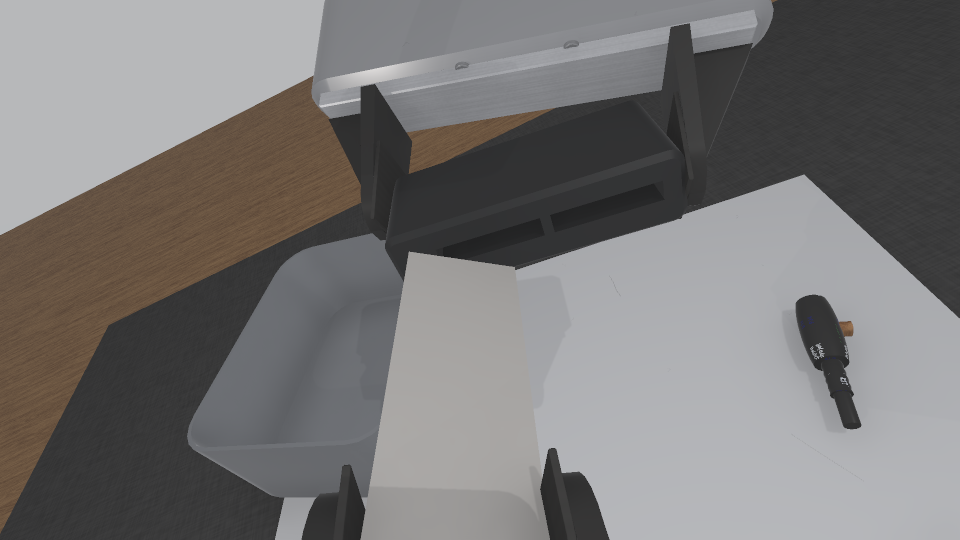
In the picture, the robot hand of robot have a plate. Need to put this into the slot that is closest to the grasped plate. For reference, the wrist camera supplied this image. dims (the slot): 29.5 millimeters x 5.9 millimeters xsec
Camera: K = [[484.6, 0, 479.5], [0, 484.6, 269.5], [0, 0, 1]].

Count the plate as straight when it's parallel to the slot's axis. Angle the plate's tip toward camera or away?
toward
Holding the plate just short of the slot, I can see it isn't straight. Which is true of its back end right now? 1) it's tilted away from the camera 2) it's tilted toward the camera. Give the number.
2
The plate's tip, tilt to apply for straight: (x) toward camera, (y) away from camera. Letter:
x
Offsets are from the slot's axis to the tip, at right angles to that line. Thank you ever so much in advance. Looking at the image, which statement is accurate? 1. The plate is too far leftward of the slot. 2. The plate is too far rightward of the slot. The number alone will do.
1
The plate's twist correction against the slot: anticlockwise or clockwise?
The twist correction is anticlockwise.
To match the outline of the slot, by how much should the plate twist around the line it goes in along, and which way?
Anticlockwise, 29.5°.
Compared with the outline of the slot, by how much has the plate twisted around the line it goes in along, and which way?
Clockwise, 29.5°.
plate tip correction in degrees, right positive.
-2.0
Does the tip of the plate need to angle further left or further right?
Further left
